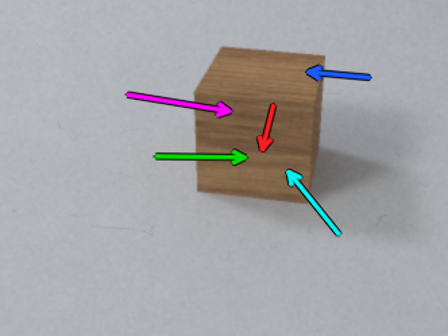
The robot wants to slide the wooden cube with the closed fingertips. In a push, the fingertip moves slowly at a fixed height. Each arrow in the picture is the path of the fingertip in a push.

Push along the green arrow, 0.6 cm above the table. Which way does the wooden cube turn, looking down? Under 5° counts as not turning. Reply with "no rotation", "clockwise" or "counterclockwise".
no rotation
